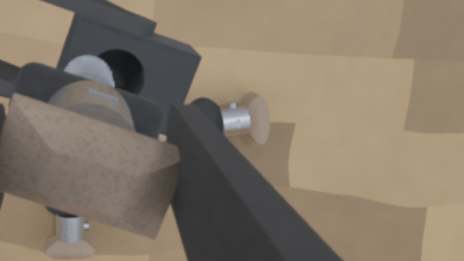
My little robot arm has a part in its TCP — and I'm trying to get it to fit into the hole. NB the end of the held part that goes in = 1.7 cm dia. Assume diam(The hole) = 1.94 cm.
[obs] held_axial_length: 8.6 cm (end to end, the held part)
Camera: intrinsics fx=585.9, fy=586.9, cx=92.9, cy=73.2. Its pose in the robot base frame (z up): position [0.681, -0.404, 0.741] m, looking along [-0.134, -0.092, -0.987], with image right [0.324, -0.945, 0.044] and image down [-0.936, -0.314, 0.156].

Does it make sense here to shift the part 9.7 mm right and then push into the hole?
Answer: Yes. It's already straight, so go ahead.

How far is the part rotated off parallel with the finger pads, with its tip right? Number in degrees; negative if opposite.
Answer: 0.0

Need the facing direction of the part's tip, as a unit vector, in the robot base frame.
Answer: [0.07, -0.01, -1.00]

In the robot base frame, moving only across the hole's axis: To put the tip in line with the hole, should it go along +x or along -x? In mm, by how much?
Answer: 3.9 mm +x

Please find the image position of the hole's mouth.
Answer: (116, 77)

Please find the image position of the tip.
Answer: (87, 79)

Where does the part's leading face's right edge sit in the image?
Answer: (111, 79)

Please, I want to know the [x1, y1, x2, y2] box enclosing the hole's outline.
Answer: [87, 49, 144, 105]

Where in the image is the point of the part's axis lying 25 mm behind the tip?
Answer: (87, 99)

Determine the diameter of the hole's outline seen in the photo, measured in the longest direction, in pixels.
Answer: 58

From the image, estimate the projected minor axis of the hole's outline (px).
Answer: 56

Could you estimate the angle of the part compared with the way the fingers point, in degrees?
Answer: 1.5

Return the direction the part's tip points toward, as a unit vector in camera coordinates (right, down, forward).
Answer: [-0.01, -0.22, 0.97]

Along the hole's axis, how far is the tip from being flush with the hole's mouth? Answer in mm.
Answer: Can't tell exactly when looking along the axis: probably 0 to 13 mm. A look from the side would settle it.

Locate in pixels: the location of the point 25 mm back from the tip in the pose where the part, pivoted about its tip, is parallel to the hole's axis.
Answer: (87, 99)

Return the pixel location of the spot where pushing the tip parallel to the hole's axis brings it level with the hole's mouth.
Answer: (87, 79)
